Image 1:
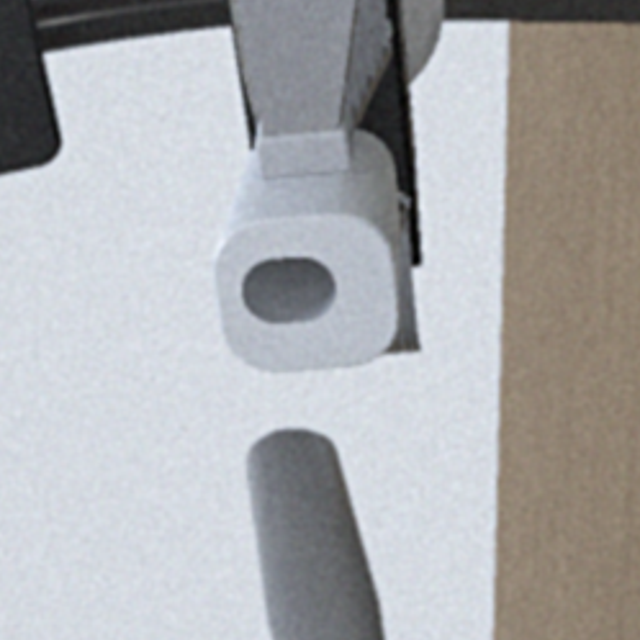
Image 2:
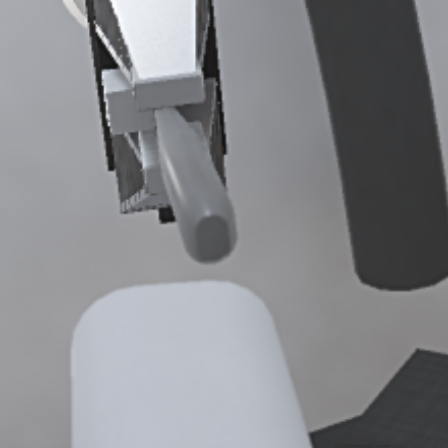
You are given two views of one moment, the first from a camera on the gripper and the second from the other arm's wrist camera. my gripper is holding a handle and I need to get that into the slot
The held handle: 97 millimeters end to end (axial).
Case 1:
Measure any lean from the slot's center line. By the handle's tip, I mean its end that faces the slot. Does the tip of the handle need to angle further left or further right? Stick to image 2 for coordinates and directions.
Further left
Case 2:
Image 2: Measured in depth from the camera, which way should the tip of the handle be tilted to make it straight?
Away from the camera
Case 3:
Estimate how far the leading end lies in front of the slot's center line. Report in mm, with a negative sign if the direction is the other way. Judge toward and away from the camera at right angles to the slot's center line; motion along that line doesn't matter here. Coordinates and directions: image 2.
-2.3
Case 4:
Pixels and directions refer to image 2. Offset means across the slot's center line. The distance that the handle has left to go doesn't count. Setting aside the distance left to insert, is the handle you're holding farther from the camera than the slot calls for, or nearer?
Farther
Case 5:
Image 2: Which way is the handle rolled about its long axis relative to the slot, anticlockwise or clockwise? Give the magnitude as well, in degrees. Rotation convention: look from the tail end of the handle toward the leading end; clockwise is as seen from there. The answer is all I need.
5° clockwise
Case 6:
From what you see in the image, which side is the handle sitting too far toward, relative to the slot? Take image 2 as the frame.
The right
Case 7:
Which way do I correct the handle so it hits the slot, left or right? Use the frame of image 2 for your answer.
left
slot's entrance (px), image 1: [288, 290]
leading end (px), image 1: [288, 445]
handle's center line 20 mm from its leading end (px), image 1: [307, 533]
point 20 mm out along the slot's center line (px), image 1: [276, 354]
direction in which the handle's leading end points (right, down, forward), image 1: [-0.15, -0.32, 0.94]
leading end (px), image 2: [212, 237]
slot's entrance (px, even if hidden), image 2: [164, 360]
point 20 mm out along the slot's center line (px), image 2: [151, 263]
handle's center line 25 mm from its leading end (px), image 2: [190, 180]
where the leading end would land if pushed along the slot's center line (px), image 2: [243, 360]
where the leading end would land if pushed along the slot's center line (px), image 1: [302, 349]
